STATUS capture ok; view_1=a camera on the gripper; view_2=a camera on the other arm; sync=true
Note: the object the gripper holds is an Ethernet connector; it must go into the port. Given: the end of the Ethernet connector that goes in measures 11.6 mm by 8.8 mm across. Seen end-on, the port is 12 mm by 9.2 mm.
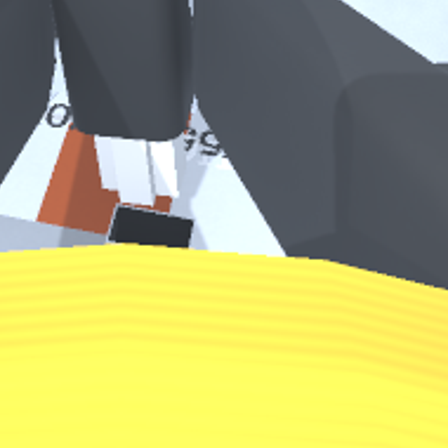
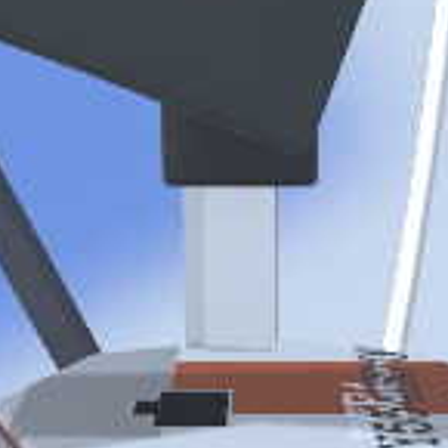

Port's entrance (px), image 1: x=151, y=230
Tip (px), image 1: x=145, y=177
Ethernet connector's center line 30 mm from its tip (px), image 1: x=124, y=24
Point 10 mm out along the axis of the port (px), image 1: x=155, y=186
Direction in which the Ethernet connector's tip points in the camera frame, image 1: [0.10, 0.79, 0.60]
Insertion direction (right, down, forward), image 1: [-0.04, 0.78, 0.63]
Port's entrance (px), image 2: x=192, y=408
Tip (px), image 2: x=243, y=344
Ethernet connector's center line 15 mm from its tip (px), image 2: x=242, y=186
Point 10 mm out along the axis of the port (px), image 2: x=190, y=307
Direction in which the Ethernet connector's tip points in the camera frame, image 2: [0.00, 0.97, 0.23]
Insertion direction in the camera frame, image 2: [0.00, 0.93, 0.37]
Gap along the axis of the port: 0.58 cm
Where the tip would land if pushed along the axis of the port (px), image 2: x=243, y=401
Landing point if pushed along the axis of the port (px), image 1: x=143, y=202
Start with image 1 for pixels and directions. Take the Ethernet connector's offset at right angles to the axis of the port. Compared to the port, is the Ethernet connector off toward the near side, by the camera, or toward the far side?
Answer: Toward the far side, 5.3 mm.
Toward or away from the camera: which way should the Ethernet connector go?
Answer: Toward the camera
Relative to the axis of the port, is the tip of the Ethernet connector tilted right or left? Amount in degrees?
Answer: Right, 8 degrees
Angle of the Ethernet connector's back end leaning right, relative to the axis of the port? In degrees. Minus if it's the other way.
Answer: -8
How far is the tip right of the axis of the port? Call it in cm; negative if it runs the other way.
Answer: -0.16
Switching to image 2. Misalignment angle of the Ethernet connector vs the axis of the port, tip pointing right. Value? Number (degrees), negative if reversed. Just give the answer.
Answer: 0
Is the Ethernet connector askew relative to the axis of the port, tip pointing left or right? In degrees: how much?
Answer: 0 degrees
